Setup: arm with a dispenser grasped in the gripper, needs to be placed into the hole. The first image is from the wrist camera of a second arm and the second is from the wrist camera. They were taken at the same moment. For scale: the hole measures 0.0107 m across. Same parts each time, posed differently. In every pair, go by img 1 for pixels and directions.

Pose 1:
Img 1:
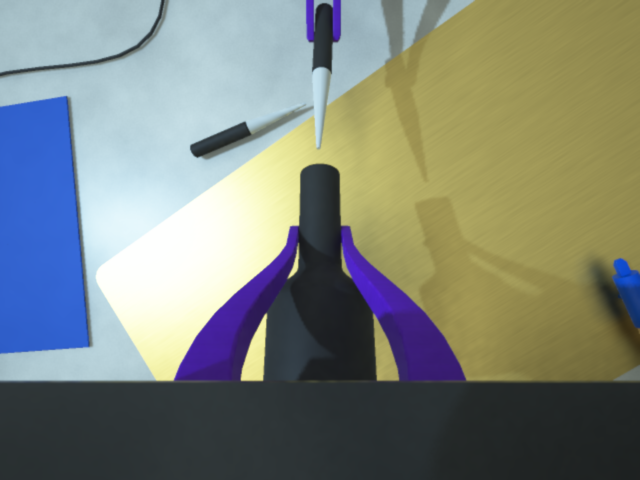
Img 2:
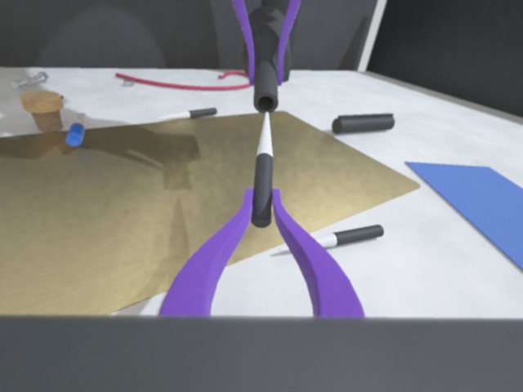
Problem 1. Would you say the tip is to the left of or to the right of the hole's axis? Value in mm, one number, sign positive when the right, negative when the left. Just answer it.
-0.6

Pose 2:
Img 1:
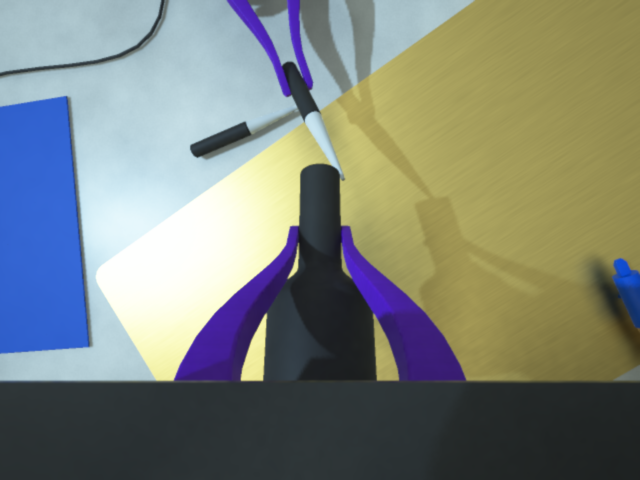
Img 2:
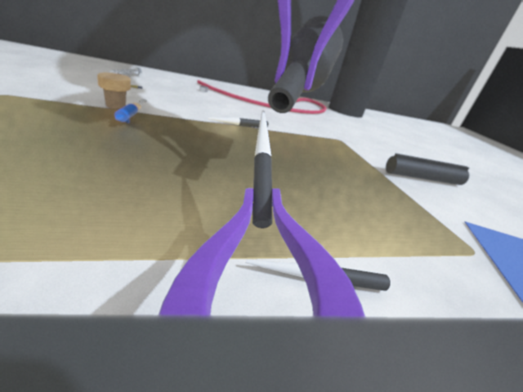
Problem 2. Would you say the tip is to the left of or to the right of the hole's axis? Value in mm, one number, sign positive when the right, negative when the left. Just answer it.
9.7

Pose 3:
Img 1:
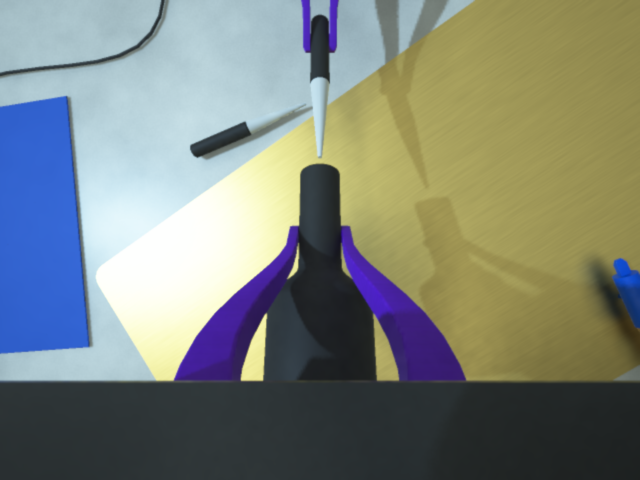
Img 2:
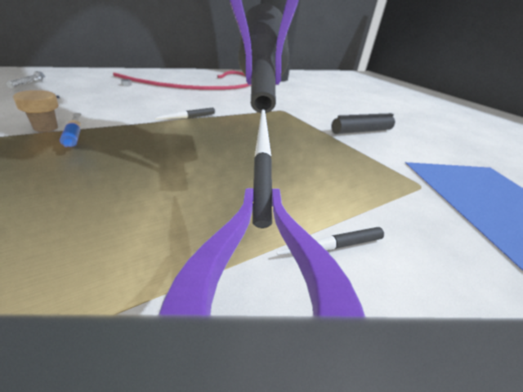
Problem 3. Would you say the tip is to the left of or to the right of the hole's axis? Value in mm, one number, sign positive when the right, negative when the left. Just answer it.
0.0

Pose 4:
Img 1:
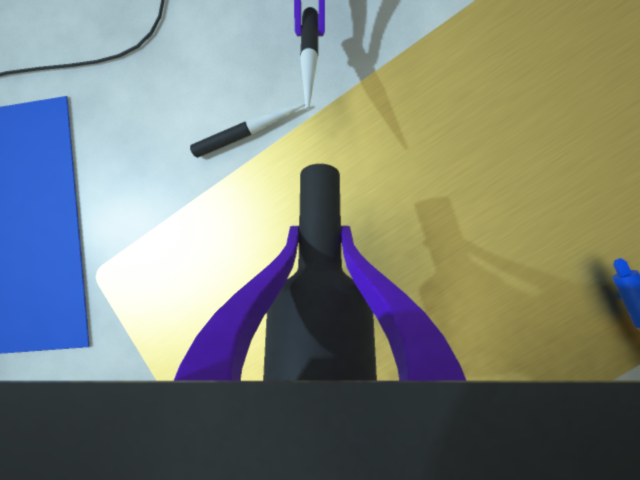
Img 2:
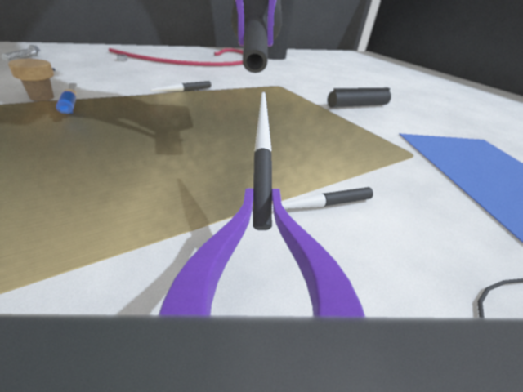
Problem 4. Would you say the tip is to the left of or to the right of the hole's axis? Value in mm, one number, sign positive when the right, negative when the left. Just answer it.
-5.4

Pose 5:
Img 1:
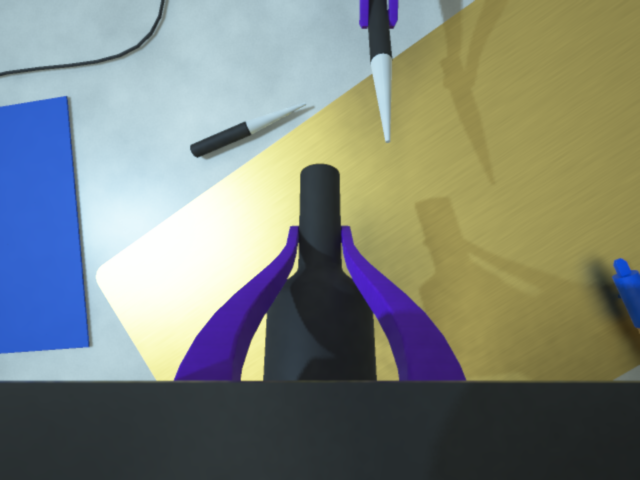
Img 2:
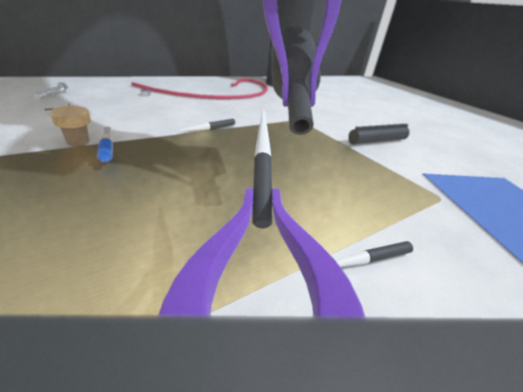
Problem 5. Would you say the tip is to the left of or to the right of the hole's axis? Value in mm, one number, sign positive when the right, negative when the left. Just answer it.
26.5
